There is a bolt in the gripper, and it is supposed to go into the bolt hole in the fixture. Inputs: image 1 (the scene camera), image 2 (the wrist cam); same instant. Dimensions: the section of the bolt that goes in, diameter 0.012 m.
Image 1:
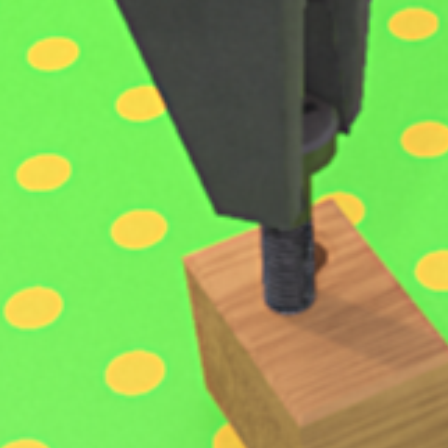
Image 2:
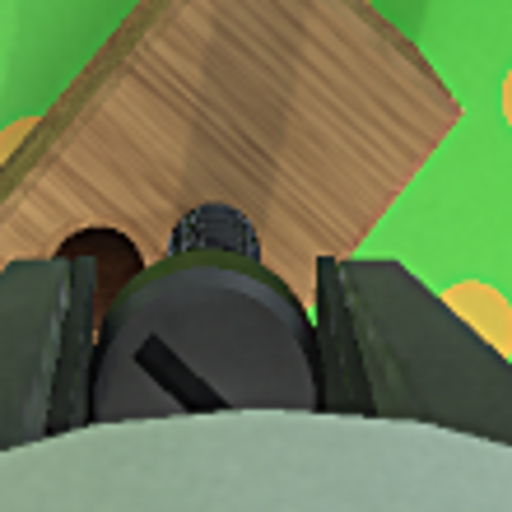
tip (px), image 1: (289, 298)
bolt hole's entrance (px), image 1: (299, 251)
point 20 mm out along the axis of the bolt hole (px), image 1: (291, 185)
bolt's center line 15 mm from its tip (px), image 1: (287, 248)
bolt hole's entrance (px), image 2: (95, 283)
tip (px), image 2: (213, 251)
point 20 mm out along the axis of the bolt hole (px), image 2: (83, 347)
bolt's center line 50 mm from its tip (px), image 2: (205, 395)
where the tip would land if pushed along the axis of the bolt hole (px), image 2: (213, 250)
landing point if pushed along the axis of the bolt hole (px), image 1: (289, 299)

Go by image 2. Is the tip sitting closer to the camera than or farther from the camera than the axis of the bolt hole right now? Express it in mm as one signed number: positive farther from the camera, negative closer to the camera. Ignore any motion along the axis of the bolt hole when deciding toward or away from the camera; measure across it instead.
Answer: -5.2

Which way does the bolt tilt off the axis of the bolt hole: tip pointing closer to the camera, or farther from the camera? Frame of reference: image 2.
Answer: farther

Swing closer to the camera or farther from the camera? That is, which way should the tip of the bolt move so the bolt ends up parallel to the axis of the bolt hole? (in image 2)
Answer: closer

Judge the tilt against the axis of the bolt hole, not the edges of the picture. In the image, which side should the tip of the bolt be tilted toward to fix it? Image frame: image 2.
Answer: Left
